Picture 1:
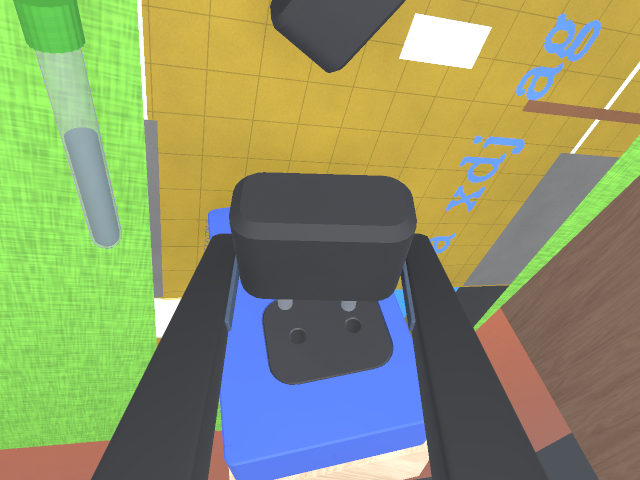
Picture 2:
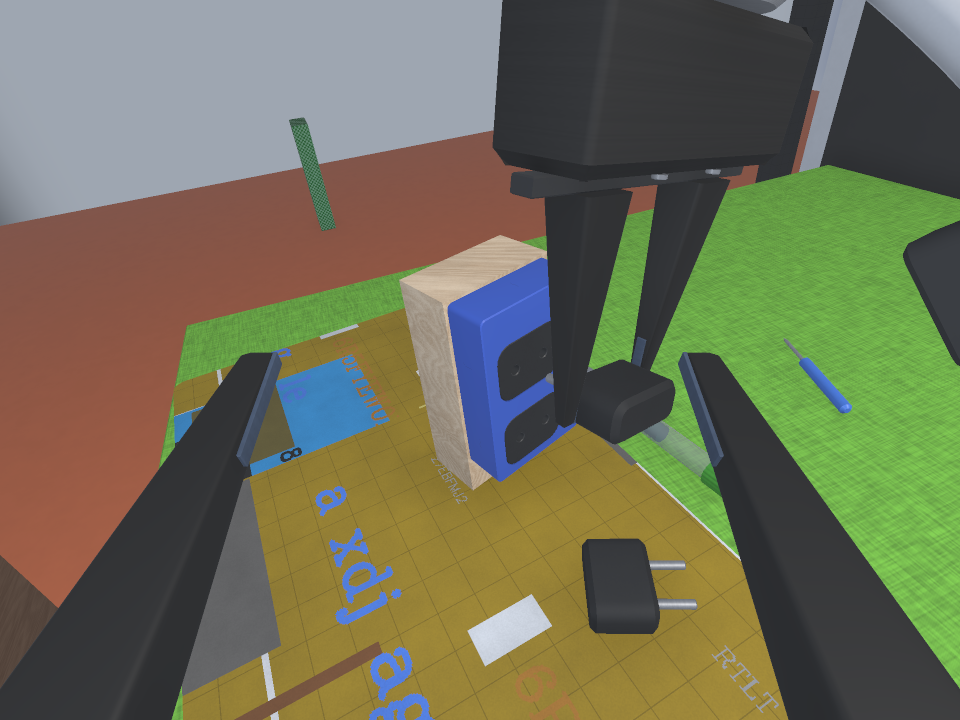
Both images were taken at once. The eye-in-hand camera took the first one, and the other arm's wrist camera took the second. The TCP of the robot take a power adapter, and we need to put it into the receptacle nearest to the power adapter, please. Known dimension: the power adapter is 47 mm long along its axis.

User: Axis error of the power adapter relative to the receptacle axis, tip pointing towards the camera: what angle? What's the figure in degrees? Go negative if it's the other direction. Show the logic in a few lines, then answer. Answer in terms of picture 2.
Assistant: If it were straight, the power adapter would be seen about 58° from end-on
It's seen about 54° from end-on
Its rear end leans 58 - 54 = 4° nearer to the camera, so its tip points further from the camera
Answer: -4
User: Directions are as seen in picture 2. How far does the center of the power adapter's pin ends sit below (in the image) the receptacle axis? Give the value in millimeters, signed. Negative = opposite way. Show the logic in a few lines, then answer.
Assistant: Tip at [562, 371], receptacle at [529, 361]
Gap along the axis ≈ 18.2 mm
Pushed straight in, it lands at [534, 356]
Its miss has a component of 6.6 px toward the top of the picture
Scale that way ≈ 2.05 px/mm
Offset = 6.6 / 2.05 = 3.2 mm
Answer: -3.2
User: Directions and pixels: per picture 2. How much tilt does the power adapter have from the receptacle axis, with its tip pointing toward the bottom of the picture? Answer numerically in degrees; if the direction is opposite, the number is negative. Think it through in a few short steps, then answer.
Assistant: Tip at [562, 371]
30 mm back along its center line: [614, 396]
If it were straight, that would be at [615, 400]
The difference has a component of 2.2 px toward the top of the picture
At about 2.35 px/mm, that's 2.2 / 2.35 = 0.9 mm
Its rear end leans asin(0.9 / 30) = 2° that way, so its tip points toward the bottom of the picture
Answer: +2
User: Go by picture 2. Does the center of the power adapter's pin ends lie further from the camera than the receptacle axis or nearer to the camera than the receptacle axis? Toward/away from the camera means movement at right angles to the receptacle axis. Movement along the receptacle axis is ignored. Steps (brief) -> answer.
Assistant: Picture 2: tip at [562, 371], receptacle at [529, 361]
Picture 1: tip at [316, 305], receptacle at [325, 330]
Let g be the gap along the axis, d the offset away from picture 2's camera, and s the offset downward in picture 2
s ≈ -3.2 mm
In picture 2 it looks 15.6 mm out along the axis: 0.81 g + 0.58 d = 15.6
In picture 1 it looks -2.9 mm across the axis (right is positive): -0.84 d + 0.54 s = -2.9
Solving: g = 18.3 mm, d = 1.4 mm
Answer: Further
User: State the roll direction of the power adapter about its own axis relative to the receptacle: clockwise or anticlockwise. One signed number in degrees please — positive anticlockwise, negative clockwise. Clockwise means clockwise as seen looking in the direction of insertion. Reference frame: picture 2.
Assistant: -12
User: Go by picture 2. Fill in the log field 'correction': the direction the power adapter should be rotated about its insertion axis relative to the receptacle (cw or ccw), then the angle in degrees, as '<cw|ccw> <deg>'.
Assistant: ccw 12
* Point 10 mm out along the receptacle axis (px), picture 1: [326, 314]
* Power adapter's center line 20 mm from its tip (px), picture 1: [319, 267]
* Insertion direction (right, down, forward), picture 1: [0.00, 0.66, 0.75]
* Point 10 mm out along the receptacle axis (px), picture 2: [544, 369]
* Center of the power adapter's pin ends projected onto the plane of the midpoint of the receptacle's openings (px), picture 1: [317, 335]
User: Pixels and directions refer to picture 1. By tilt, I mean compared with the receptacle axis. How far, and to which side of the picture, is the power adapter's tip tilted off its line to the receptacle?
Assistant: 2° to the left
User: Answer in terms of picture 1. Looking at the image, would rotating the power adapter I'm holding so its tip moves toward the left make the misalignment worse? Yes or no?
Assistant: Yes
